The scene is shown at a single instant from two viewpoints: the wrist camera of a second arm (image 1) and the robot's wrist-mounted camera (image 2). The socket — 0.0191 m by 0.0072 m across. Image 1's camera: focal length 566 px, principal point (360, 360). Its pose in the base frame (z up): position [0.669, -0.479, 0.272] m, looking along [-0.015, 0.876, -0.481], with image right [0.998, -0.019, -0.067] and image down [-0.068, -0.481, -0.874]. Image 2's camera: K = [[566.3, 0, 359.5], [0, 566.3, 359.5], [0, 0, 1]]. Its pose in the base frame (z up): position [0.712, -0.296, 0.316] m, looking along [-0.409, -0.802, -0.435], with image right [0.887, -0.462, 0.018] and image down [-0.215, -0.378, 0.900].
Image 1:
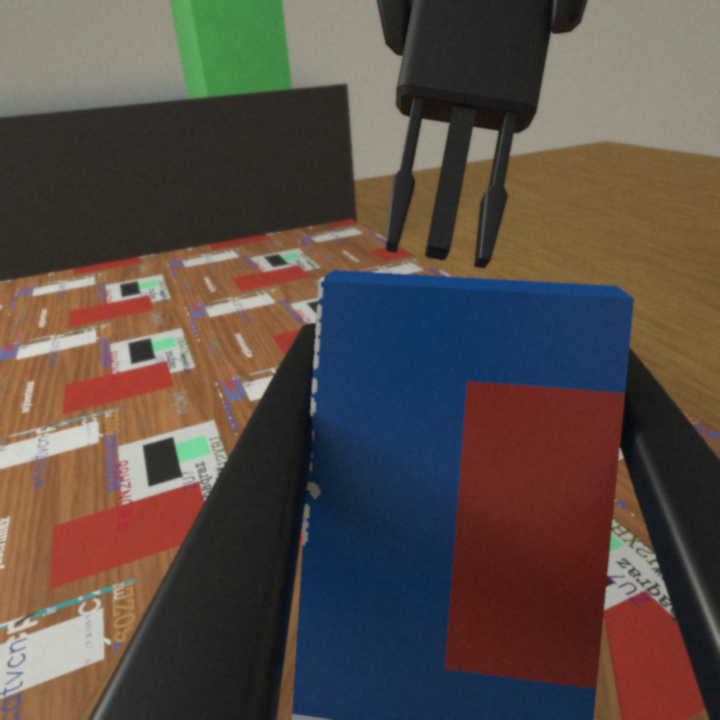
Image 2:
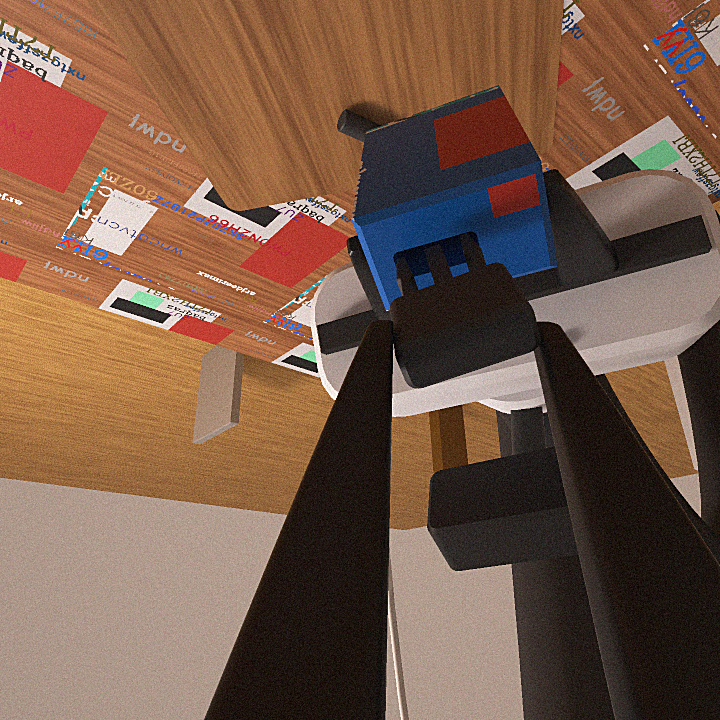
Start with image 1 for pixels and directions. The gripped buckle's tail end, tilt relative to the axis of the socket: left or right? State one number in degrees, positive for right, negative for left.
6
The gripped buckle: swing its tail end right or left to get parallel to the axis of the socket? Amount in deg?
Left, 6°
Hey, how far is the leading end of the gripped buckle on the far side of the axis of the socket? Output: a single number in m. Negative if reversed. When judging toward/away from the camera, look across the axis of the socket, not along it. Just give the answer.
0.0018
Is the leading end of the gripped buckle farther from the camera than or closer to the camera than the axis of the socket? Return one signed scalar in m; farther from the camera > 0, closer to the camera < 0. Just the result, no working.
0.0018
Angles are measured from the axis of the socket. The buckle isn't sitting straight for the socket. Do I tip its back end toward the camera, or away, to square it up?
Toward
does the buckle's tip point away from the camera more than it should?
no
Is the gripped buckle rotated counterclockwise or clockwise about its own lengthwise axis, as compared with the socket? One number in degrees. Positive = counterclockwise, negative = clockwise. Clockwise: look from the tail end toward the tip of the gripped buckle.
3
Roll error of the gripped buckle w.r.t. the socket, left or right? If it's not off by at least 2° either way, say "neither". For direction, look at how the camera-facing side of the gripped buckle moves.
Right
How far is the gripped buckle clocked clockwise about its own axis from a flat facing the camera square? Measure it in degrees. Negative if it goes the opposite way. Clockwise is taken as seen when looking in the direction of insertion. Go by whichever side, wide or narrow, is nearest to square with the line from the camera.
-2
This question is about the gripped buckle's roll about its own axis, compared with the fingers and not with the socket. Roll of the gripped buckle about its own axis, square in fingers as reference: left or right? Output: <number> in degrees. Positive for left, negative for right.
-21
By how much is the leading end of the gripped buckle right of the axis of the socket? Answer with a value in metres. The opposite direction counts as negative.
0.0000
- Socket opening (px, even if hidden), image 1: (434, 281)
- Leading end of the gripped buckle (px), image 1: (436, 255)
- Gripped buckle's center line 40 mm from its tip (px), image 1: (482, 11)
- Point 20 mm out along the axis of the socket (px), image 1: (444, 148)
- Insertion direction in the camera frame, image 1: [-0.07, 1.00, 0.06]
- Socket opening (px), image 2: (436, 256)
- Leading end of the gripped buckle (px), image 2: (435, 258)
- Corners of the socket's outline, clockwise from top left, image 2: (391, 253), (475, 229), (482, 258), (400, 280)
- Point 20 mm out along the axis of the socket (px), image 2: (441, 304)
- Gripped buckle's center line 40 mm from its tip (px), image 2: (466, 343)
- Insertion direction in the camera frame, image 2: [0.06, -0.62, 0.78]
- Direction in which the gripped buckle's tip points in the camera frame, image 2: [0.00, -0.49, 0.87]
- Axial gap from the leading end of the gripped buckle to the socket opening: 0.0042 m
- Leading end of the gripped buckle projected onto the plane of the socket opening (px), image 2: (434, 249)
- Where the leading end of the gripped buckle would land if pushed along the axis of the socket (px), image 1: (434, 282)
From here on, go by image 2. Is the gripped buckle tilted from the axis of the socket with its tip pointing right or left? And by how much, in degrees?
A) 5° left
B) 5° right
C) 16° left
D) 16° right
A
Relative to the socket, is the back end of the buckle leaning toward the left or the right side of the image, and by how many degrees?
Toward the right side, 5 degrees
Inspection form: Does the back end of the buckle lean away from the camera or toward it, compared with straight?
The back end leans 8° toward the camera.
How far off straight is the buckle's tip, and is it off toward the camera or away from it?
8°, away from the camera
